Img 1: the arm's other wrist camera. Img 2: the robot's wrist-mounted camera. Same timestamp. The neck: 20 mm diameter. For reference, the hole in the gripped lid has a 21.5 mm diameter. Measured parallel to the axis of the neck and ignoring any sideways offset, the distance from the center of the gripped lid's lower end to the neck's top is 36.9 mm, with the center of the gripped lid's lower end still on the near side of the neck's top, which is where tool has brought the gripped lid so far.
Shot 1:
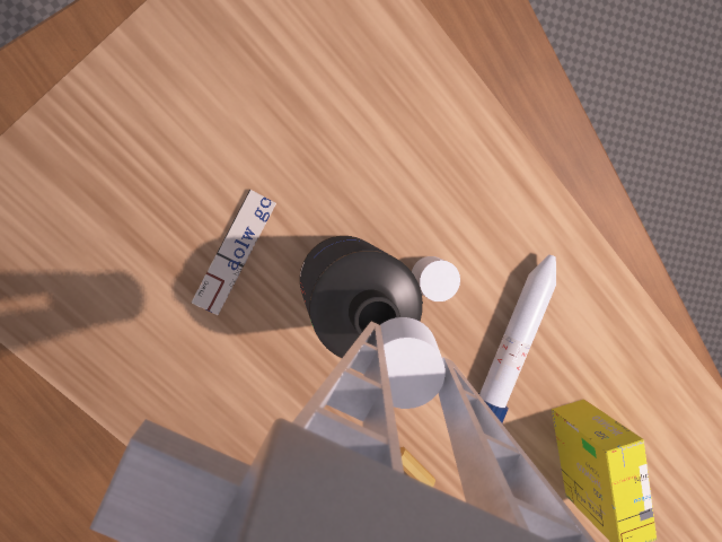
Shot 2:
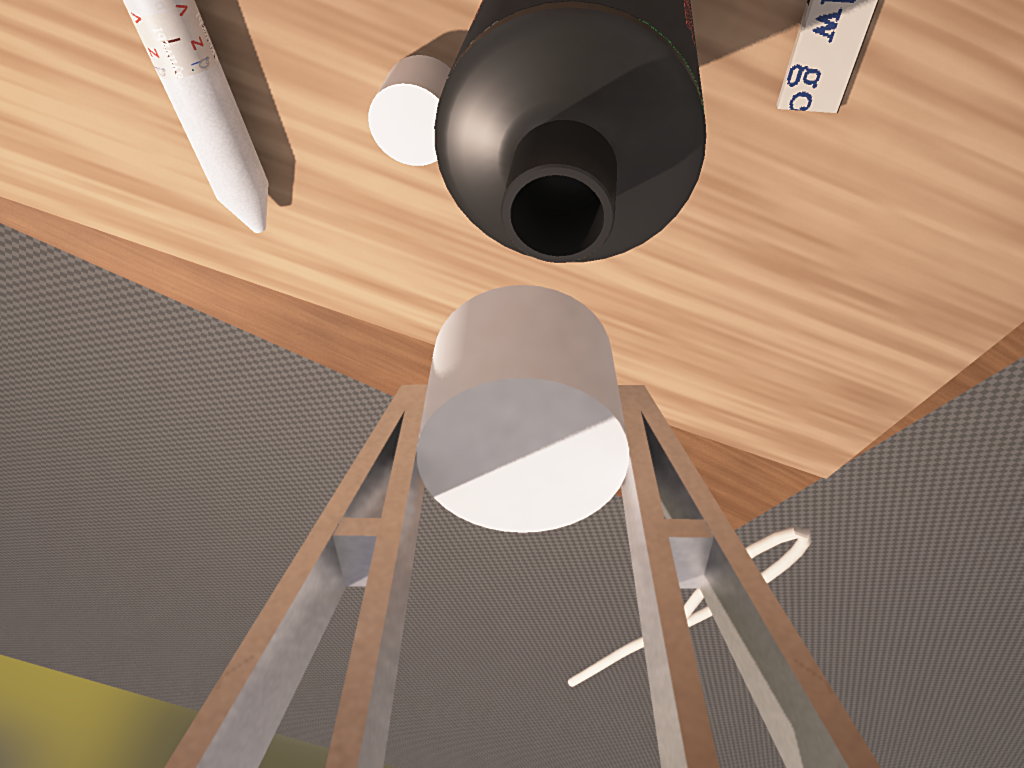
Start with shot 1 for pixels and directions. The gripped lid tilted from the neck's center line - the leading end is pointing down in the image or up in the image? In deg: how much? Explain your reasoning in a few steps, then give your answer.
Leading end at (402, 349)
10 mm back along its center line: (404, 361)
If it were straight, that would be at (409, 358)
The difference has a component of 2.4 px down in the image
At about 2.86 px/mm, that's 2.4 / 2.86 = 0.8 mm
Its back end leans asin(0.8 / 10) = 5° that way, so its leading end points up in the image
So: up, 5 degrees

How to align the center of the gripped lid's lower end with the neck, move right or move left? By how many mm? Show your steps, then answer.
Leading end at (402, 349), neck at (377, 320)
Gap along the axis ≈ 36.9 mm
Pushed straight on, it lands at (380, 323)
Its miss has a component of 2.5 px right
Scale that way ≈ 2.33 px/mm
Offset = 2.5 / 2.33 = 1.1 mm
So: left, 1.1 mm

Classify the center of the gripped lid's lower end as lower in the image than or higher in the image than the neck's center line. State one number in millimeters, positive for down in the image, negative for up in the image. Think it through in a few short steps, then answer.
Leading end at (402, 349), neck at (377, 320)
Gap along the axis ≈ 36.9 mm
Pushed straight on, it lands at (380, 323)
Its miss has a component of 3.3 px down in the image
Scale that way ≈ 2.31 px/mm
Offset = 3.3 / 2.31 = 1.4 mm
So: 1.4
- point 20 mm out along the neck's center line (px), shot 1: (388, 333)
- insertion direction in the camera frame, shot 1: [-0.17, -0.16, 0.97]
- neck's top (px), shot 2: (556, 217)
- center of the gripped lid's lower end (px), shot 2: (522, 361)
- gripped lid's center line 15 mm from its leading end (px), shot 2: (522, 434)
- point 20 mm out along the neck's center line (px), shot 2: (545, 289)
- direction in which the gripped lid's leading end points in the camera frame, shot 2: [0.01, -0.61, 0.79]
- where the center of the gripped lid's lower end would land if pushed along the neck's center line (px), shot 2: (547, 213)

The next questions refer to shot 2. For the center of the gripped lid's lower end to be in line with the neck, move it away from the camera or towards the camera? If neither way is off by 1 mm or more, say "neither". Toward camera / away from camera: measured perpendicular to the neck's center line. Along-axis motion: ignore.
neither

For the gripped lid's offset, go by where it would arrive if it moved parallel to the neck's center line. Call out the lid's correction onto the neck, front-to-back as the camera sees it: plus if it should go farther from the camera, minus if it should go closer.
+0.6 mm
